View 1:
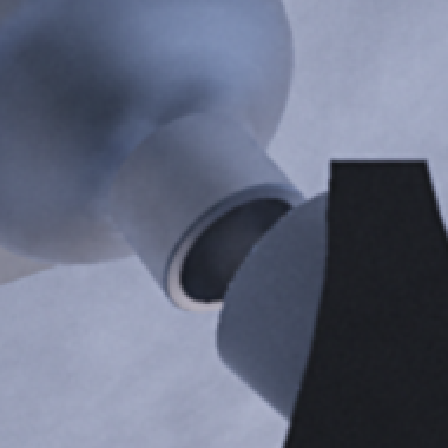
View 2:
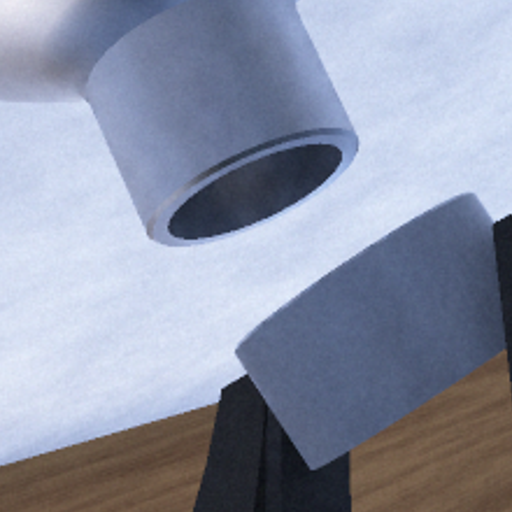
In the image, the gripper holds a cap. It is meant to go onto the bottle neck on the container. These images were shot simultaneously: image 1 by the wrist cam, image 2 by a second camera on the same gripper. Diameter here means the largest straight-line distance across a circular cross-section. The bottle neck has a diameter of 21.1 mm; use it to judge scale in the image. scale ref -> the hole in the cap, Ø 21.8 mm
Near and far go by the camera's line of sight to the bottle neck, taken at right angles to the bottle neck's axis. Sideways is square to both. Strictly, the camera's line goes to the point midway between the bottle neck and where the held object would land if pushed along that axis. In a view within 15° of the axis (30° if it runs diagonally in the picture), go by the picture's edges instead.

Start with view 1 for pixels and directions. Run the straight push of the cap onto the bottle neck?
No. Swing the cap's rear end 10.9° left, pivoting on its leading end. Move the cap 3 mm left and 4 mm away from the camera. Then guide it straight on.
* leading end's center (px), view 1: [297, 282]
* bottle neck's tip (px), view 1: [240, 252]
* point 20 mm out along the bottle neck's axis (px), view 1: [332, 368]
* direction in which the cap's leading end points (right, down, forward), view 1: [-0.69, -0.56, 0.45]
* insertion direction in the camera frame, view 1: [-0.55, -0.69, 0.47]
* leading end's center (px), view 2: [352, 272]
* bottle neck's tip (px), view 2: [256, 193]
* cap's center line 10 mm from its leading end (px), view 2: [416, 367]
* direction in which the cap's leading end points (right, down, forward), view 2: [-0.55, -0.83, 0.04]
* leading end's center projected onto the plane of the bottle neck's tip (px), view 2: [302, 164]
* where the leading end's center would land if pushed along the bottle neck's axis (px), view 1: [247, 221]
